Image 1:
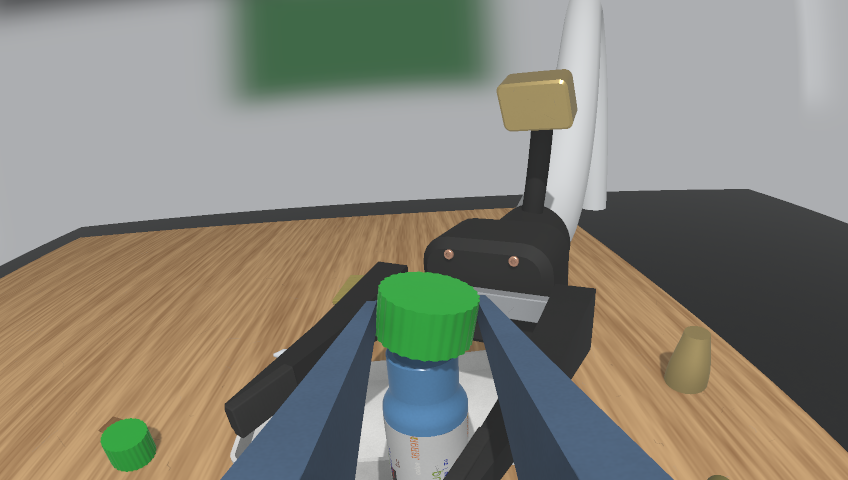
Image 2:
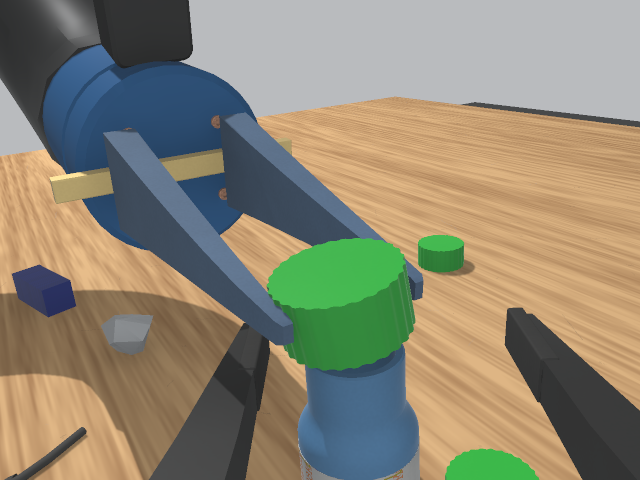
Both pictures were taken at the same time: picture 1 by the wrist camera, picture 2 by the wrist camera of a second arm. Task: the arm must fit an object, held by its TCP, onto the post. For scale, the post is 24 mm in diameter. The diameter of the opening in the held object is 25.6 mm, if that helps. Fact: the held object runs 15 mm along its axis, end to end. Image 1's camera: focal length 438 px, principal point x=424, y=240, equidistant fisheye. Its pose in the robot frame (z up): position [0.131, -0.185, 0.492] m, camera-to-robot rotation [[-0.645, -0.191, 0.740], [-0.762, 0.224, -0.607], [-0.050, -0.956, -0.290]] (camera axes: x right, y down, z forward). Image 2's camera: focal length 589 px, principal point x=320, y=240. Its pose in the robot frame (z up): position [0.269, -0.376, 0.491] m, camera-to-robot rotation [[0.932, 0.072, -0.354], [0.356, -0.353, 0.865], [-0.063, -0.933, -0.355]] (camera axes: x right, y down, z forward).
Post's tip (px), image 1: x=421, y=349
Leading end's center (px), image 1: x=423, y=334
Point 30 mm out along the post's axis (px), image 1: x=416, y=264
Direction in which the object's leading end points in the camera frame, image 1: [-0.11, 0.95, 0.30]
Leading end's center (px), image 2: x=348, y=327
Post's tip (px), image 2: x=354, y=349
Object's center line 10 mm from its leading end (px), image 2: x=339, y=290
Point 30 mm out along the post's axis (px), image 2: x=348, y=231
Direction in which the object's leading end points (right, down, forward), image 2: [0.21, 0.89, 0.41]
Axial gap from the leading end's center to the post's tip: 6.1 mm
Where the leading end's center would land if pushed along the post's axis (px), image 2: x=349, y=349
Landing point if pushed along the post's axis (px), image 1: x=424, y=350
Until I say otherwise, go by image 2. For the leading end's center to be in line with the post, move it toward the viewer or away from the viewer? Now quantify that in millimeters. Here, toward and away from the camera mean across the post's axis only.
0.1 mm toward
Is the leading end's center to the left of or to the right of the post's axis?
Left
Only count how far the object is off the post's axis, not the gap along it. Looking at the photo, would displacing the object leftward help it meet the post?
No
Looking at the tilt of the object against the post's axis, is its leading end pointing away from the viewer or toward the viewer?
Away
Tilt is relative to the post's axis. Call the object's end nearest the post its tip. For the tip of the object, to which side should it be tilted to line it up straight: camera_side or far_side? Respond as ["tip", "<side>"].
["tip", "camera_side"]
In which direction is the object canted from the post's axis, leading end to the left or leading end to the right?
Right
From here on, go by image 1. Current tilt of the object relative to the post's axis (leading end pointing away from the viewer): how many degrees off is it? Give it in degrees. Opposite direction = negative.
+0.9
